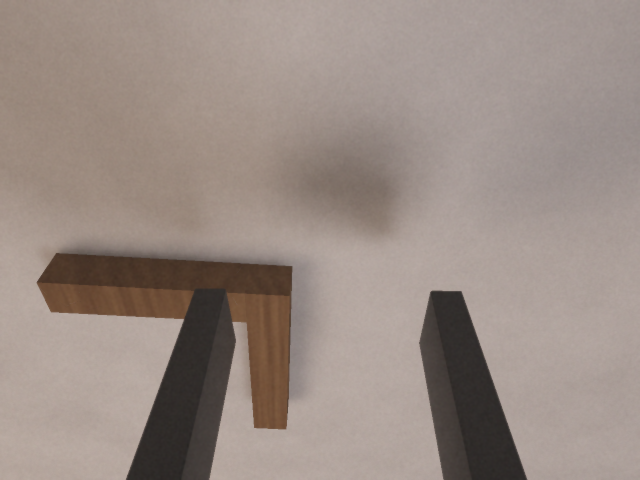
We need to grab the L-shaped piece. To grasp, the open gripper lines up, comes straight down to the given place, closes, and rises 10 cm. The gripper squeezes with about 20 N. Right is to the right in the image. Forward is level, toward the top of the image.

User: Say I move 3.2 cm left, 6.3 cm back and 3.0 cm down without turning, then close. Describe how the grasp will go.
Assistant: It's held firmly, and lifts cleanly.
